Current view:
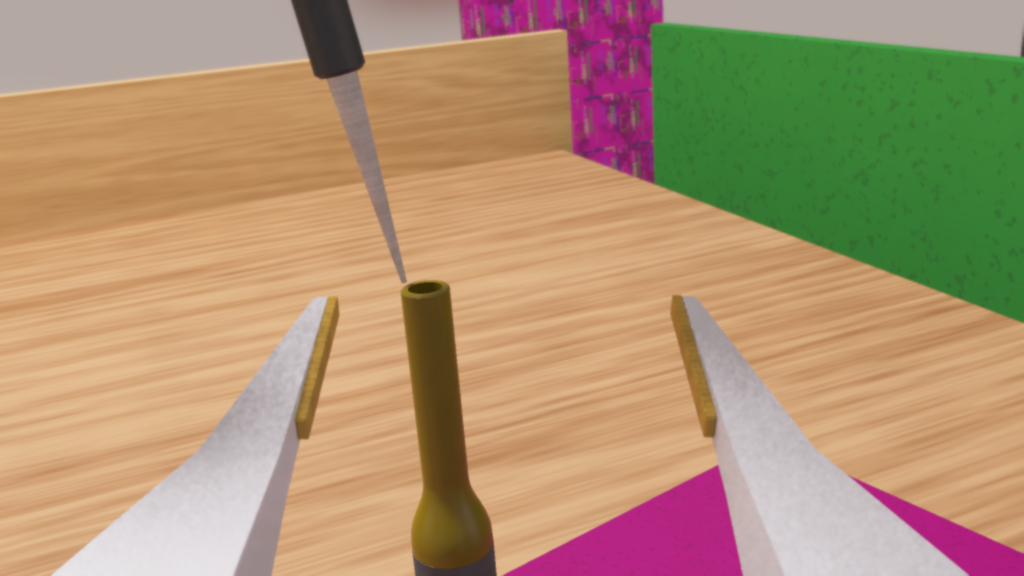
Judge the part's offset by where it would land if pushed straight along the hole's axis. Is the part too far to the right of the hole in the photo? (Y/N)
N
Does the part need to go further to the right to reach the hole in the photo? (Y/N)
Y
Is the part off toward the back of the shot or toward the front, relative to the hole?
Toward the back
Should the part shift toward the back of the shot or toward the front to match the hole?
Toward the front
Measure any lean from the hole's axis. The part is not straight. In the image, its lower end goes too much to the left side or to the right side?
right
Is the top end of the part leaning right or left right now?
Left
